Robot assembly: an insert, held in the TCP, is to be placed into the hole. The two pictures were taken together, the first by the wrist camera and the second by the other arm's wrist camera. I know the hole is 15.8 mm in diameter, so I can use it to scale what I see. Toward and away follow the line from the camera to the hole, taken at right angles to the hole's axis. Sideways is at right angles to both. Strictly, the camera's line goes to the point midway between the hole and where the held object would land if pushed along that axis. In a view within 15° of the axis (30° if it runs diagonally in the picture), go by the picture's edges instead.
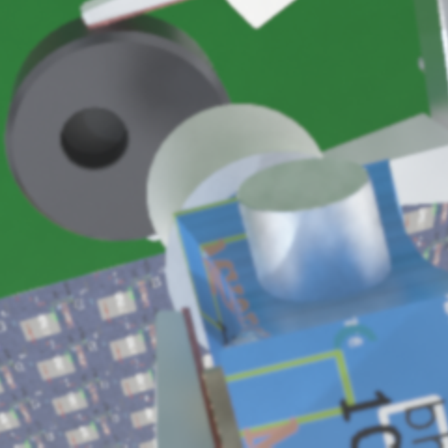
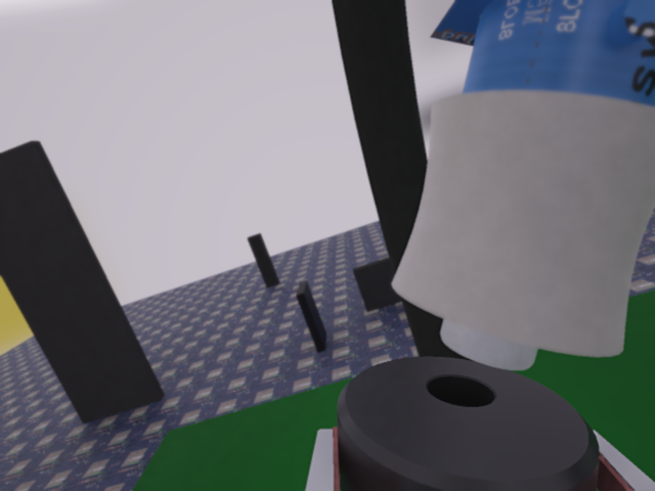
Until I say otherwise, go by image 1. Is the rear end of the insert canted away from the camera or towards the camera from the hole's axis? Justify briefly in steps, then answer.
Leading end at (230, 180)
50 mm back along its center line: (305, 303)
If it were straight, that would be at (308, 365)
The difference has a component of 56.2 px towards the camera
At about 5.89 px/mm, that's 56.2 / 5.89 = 9.5 mm
Its rear end leans asin(9.5 / 50) = 11° that way, so its leading end points away from the camera
=> Towards
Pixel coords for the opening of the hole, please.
(94, 139)
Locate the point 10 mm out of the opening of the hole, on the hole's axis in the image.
(96, 160)
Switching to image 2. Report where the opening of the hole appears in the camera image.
(460, 389)
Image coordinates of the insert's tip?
(484, 349)
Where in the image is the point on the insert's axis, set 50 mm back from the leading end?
(565, 47)
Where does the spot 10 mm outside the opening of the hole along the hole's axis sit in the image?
(461, 350)
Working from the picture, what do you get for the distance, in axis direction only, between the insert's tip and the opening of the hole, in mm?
21.0 mm
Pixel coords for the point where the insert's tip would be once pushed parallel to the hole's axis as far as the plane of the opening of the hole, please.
(478, 461)
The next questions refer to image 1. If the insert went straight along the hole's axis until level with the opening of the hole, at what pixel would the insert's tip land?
(210, 133)
